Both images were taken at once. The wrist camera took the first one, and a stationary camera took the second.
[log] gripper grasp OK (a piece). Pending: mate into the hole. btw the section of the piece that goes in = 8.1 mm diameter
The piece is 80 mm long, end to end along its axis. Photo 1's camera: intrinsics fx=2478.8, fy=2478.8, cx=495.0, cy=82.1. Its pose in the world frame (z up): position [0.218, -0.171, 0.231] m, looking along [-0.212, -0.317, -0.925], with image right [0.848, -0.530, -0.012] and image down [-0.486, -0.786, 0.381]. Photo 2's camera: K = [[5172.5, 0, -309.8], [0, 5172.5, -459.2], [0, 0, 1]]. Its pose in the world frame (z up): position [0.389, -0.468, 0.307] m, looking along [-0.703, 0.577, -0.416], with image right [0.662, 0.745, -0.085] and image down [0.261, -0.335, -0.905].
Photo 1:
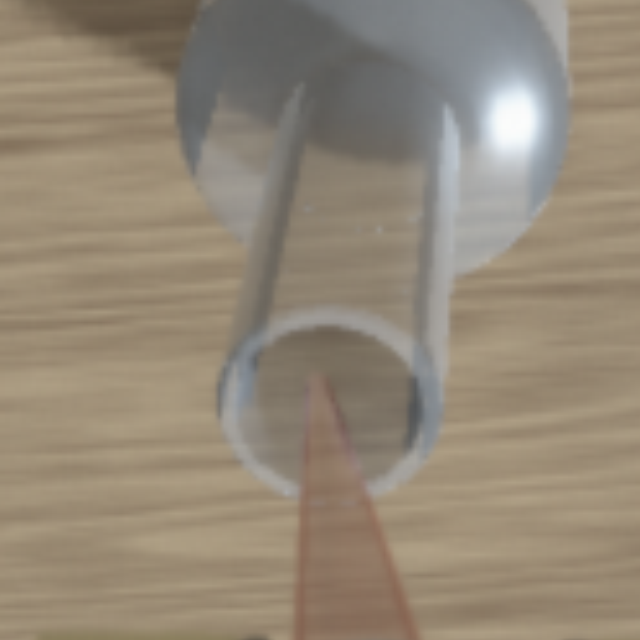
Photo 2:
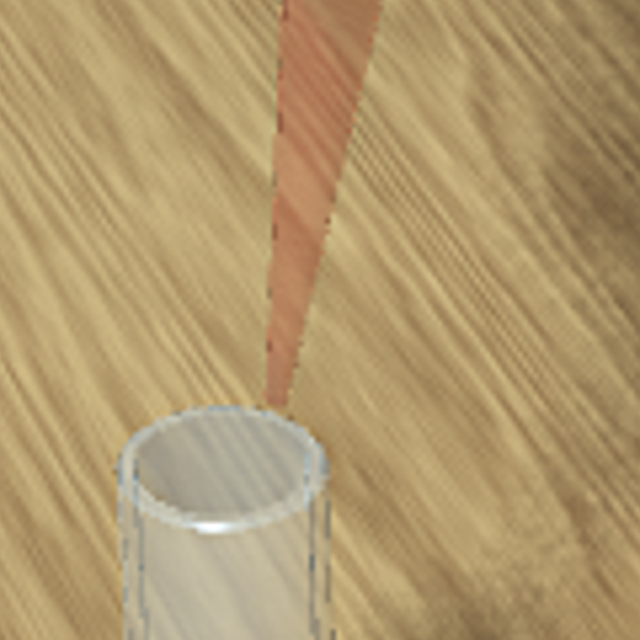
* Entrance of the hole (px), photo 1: (328, 409)
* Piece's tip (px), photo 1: (317, 384)
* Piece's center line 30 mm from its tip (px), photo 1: (348, 595)
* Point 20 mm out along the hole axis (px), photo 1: (304, 571)
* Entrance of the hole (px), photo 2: (221, 463)
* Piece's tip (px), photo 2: (275, 401)
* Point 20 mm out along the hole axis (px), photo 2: (209, 236)
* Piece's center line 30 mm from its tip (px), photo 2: (320, 80)
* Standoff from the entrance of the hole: 5 mm
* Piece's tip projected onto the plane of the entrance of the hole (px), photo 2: (277, 451)
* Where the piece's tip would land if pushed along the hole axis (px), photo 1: (323, 352)
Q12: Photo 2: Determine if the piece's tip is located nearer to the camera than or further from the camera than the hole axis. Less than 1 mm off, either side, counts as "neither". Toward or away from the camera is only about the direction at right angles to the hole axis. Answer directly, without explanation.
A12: Further
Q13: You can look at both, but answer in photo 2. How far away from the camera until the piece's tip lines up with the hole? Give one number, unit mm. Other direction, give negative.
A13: -1
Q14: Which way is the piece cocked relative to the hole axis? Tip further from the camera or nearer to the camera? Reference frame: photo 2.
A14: Further
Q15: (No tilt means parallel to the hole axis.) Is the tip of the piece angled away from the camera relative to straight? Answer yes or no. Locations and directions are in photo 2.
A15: yes
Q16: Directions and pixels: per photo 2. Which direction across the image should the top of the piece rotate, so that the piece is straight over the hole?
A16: Left
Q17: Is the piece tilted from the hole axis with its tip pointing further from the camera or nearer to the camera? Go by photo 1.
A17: Further
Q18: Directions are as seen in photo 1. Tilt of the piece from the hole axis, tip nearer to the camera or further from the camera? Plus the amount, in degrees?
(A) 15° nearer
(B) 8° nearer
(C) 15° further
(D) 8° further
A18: D
